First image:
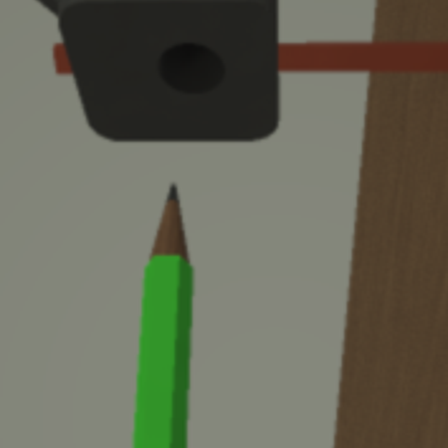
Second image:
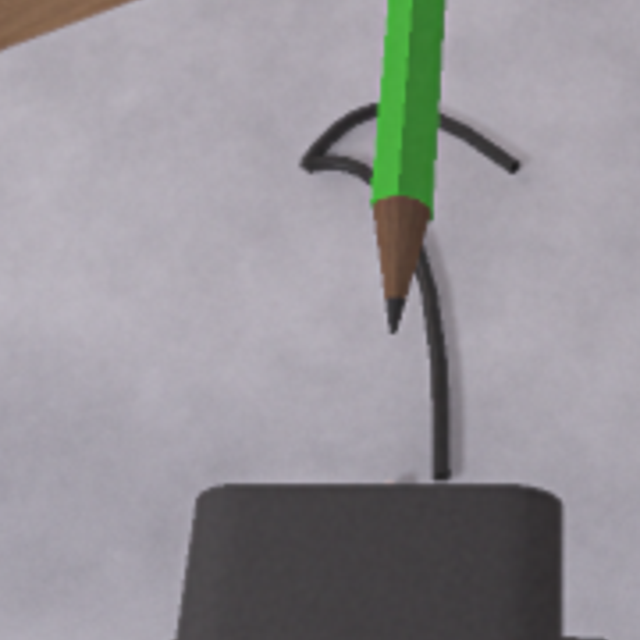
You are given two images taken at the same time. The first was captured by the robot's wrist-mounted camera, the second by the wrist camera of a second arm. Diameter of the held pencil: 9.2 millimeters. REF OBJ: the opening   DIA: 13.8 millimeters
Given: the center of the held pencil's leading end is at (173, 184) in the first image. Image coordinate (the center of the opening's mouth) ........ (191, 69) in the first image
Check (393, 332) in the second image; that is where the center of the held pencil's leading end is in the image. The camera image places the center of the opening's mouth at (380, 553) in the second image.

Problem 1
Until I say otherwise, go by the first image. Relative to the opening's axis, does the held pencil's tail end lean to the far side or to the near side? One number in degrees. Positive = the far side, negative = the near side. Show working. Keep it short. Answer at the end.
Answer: Leading end at (173, 184)
30 mm back along its center line: (166, 322)
If it were straight, that would be at (166, 322)
The difference has a component of 0.0 px to the far side
At about 2.64 px/mm, that's 0.0 / 2.64 = 0.0 mm
Its tail end leans asin(0.0 / 30) = 0° that way
Answer: 0
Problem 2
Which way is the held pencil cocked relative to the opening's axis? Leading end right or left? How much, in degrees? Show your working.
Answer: Leading end at (173, 184)
30 mm back along its center line: (166, 322)
If it were straight, that would be at (166, 322)
The difference has a component of 0.0 px left
At about 5.63 px/mm, that's 0.0 / 5.63 = 0.0 mm
Its tail end leans asin(0.0 / 30) = 0° that way
Answer: 0°
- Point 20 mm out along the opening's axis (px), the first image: (187, 148)
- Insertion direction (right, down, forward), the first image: [0.00, -0.93, 0.37]
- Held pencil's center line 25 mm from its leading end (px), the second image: (404, 172)
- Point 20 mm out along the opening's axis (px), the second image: (391, 401)
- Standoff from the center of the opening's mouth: 28.7 mm
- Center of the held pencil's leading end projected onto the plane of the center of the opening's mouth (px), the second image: (377, 547)
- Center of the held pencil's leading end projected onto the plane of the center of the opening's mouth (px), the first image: (179, 69)
